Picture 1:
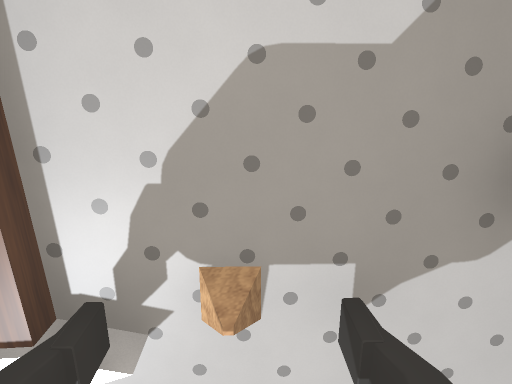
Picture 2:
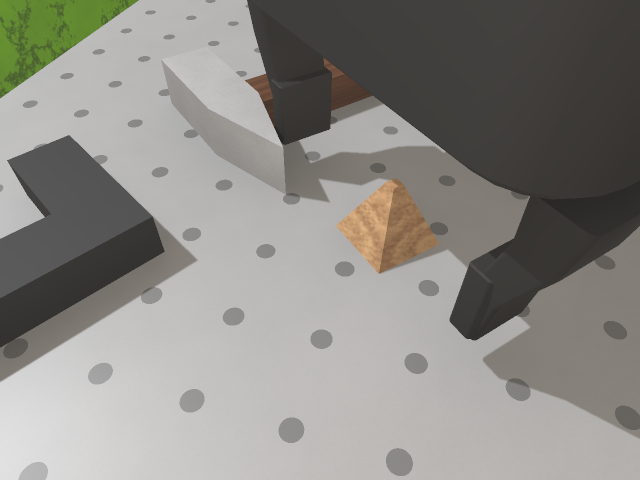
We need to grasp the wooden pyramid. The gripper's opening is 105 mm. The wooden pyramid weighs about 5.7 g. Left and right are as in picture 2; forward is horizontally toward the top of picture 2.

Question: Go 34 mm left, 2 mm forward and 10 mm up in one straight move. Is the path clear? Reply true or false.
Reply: false
